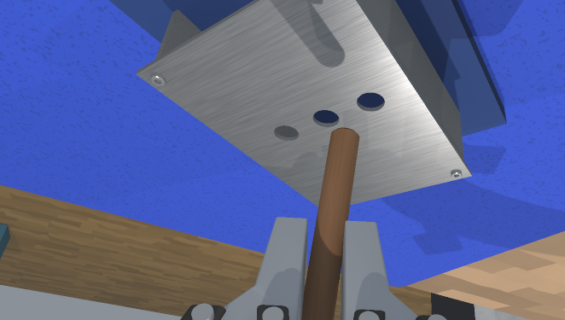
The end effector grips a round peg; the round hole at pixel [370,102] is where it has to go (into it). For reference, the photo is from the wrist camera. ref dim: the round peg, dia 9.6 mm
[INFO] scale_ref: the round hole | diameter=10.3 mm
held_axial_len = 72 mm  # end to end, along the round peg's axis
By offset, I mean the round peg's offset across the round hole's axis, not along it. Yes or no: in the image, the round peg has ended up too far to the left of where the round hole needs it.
Yes

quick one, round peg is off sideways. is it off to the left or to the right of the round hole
to the left

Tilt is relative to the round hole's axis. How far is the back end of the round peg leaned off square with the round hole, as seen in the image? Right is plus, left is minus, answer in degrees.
-4.4°

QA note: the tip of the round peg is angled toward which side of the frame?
Right

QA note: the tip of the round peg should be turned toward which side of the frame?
Left

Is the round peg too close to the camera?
Yes.

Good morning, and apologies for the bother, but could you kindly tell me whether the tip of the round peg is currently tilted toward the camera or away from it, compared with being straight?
Toward

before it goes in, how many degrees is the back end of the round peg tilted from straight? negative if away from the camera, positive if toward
-7.0°
